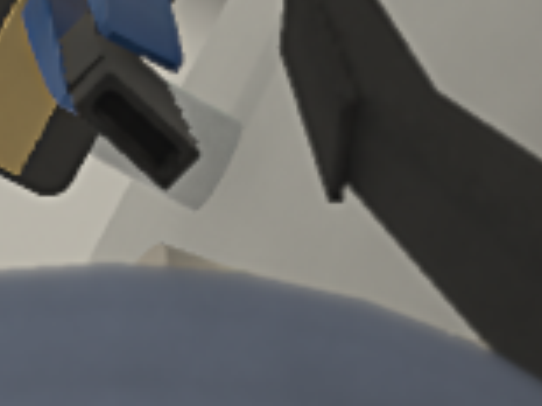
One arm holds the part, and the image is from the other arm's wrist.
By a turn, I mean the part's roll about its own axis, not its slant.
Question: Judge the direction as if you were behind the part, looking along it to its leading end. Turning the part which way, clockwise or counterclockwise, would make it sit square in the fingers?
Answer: Clockwise
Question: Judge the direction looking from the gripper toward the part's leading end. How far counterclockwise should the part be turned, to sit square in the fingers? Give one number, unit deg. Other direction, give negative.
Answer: -15
